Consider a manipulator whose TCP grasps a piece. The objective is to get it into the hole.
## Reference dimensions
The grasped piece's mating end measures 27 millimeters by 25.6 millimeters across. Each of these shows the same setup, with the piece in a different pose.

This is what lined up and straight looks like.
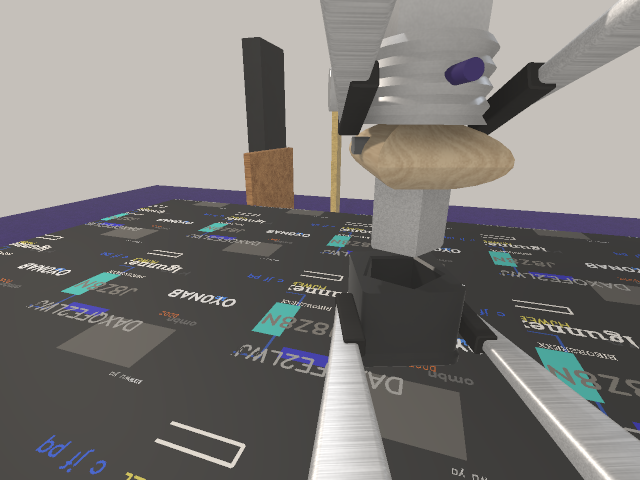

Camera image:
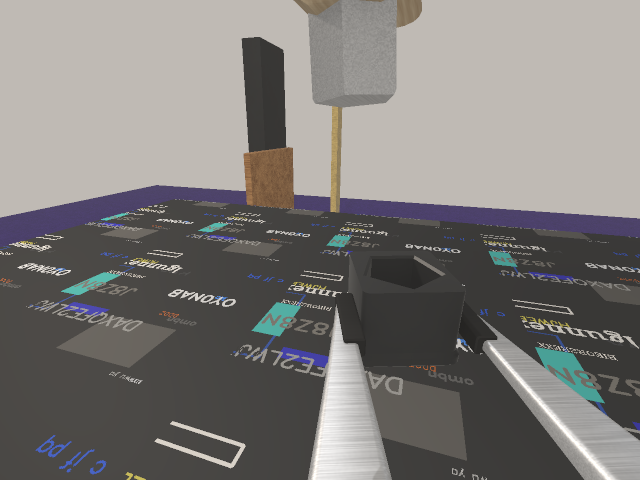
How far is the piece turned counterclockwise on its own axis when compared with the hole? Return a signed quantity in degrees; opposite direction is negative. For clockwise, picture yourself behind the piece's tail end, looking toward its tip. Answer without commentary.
-22
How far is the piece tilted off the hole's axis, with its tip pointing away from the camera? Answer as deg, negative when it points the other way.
-5
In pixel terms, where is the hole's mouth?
[400, 268]
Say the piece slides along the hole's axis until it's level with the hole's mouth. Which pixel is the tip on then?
[349, 269]

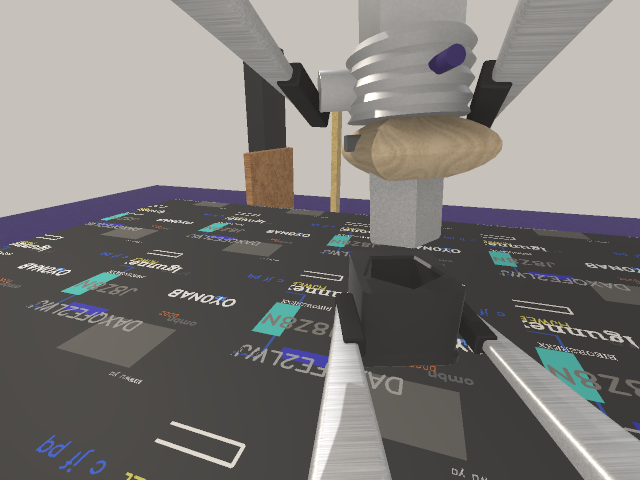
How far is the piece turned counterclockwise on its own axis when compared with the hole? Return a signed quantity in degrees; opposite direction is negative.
2
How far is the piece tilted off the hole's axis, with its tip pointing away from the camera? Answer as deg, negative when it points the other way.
-3
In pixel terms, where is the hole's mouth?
[400, 268]
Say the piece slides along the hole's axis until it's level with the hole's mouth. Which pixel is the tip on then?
[399, 266]
